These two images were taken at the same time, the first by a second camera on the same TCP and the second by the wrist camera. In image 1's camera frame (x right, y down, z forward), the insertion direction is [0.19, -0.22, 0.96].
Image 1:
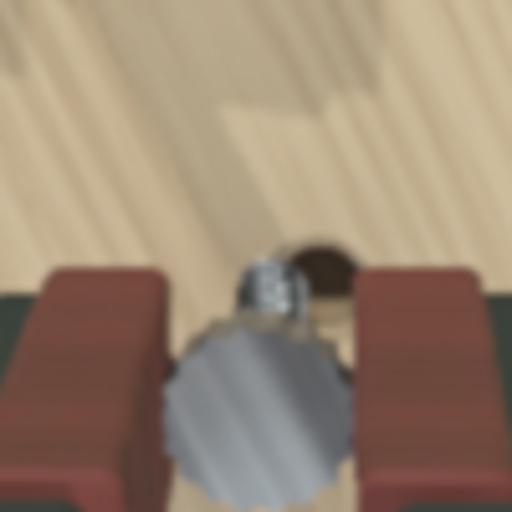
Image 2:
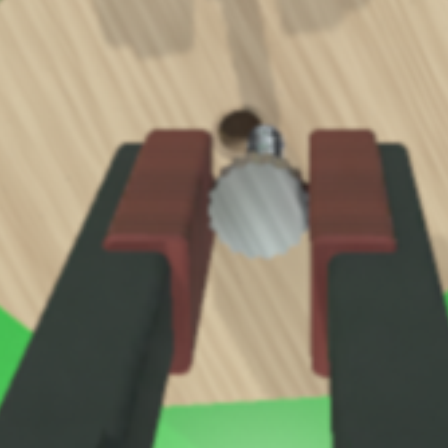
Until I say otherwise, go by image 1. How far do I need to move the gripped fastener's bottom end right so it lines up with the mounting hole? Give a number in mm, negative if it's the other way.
3.3

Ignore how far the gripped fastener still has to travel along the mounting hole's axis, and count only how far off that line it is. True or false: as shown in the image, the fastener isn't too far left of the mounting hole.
False

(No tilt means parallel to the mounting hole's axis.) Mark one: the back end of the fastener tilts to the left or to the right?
right

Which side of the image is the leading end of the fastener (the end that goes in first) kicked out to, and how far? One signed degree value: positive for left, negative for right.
6°

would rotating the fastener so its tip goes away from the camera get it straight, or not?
no

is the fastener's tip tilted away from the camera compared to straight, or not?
yes
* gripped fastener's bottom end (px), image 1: (271, 288)
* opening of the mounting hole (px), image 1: (319, 291)
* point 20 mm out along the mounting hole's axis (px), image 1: (281, 400)
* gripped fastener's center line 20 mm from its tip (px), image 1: (260, 398)
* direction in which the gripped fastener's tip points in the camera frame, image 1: [0.08, -0.22, 0.97]
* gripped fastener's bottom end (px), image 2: (265, 141)
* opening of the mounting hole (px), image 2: (241, 133)
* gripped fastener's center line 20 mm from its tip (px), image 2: (260, 199)
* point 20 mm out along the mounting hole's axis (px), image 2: (250, 189)
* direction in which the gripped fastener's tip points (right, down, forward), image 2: [0.08, -0.22, 0.97]
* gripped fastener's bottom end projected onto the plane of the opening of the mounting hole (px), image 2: (265, 137)
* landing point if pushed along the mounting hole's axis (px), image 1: (274, 280)
